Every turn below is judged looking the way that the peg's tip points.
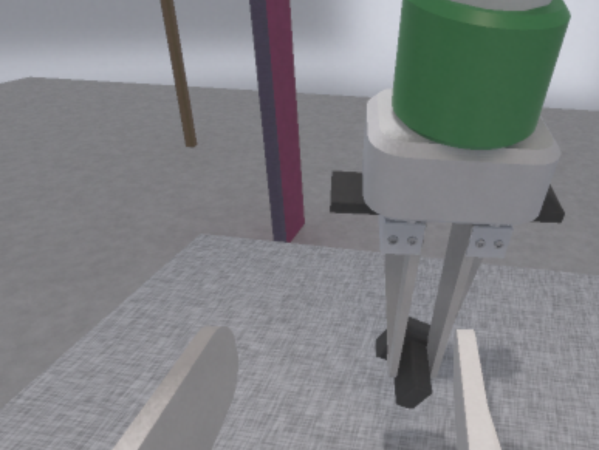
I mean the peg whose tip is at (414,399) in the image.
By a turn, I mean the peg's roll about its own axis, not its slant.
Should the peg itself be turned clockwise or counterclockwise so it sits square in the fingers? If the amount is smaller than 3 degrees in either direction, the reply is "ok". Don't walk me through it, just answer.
Clockwise
